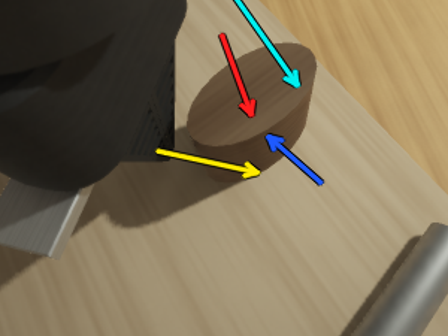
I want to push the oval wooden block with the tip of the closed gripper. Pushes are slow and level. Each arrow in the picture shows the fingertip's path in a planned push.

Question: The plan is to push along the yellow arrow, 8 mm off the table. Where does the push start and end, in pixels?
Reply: From (158, 151) to (257, 172)

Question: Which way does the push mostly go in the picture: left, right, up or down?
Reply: right

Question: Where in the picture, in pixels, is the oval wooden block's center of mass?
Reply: (255, 115)

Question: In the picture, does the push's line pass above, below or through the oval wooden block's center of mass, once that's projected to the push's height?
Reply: Below it

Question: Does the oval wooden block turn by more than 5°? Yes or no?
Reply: Yes
